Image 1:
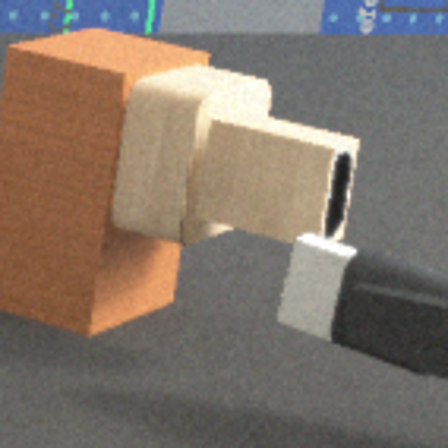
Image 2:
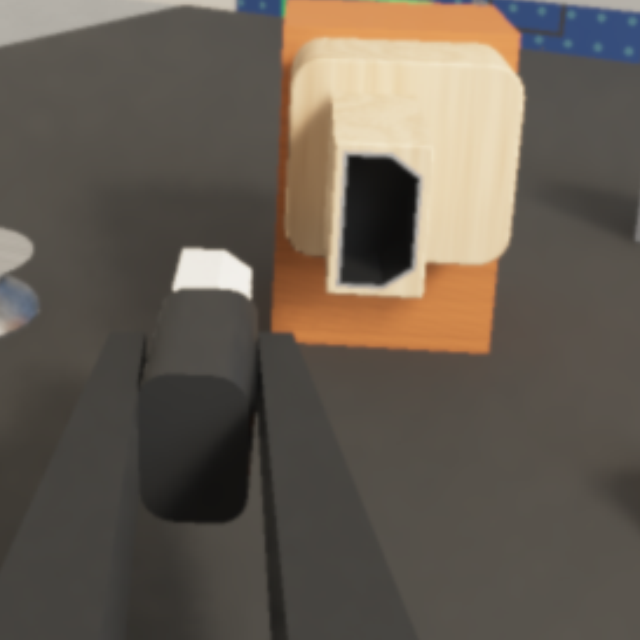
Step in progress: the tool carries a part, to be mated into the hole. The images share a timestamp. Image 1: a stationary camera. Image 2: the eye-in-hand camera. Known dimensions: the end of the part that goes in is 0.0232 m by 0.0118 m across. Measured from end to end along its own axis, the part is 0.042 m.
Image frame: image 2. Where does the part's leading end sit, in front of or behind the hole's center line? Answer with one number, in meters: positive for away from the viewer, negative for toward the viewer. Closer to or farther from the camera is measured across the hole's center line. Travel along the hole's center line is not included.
+0.0164
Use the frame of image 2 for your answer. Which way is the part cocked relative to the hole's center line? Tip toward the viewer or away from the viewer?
Toward
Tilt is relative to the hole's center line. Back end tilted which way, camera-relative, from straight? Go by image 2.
Away from the camera.
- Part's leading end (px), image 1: (295,275)
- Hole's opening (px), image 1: (338,194)
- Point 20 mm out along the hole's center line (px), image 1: (408,212)
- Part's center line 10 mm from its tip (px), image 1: (330,287)
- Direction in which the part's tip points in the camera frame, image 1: [-0.80, -0.30, 0.52]
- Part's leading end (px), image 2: (217,309)
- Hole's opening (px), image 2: (379,221)
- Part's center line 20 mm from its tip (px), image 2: (207,369)
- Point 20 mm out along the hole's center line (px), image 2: (386,266)
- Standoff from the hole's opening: 0.0030 m
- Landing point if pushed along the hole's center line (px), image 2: (218,302)
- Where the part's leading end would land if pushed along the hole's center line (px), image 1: (285,272)
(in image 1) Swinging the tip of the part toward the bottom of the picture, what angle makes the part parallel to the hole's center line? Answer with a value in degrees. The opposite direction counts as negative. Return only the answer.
+4.2
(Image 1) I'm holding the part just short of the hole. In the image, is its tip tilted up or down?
Up
